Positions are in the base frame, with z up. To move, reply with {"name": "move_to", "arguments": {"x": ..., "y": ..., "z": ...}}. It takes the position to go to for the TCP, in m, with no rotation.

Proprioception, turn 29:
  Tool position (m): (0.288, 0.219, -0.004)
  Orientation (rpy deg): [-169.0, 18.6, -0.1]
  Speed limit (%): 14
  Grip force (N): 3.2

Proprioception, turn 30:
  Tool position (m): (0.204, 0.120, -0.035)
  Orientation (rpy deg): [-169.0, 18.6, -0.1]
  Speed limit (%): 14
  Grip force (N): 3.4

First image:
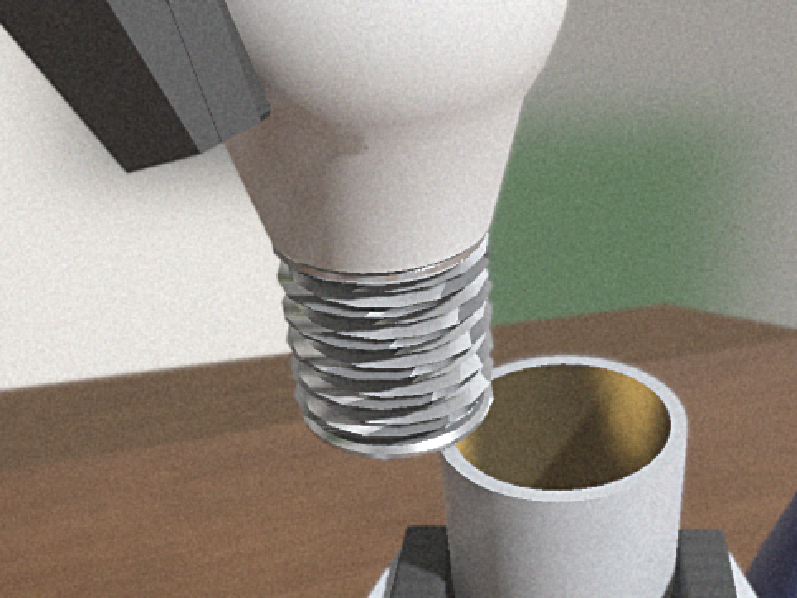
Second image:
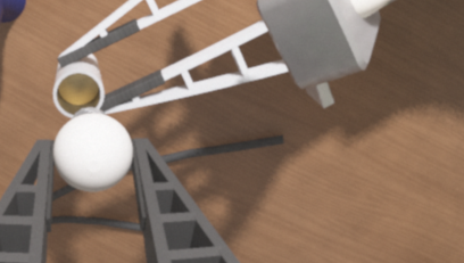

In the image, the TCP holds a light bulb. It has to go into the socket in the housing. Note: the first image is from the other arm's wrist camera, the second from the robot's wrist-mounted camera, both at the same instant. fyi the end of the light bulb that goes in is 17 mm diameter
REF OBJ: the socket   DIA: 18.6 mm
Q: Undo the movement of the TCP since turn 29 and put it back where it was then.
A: {"name": "move_to", "arguments": {"x": 0.288, "y": 0.219, "z": -0.004}}
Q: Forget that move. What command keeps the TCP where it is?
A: {"name": "move_to", "arguments": {"x": 0.204, "y": 0.120, "z": -0.035}}
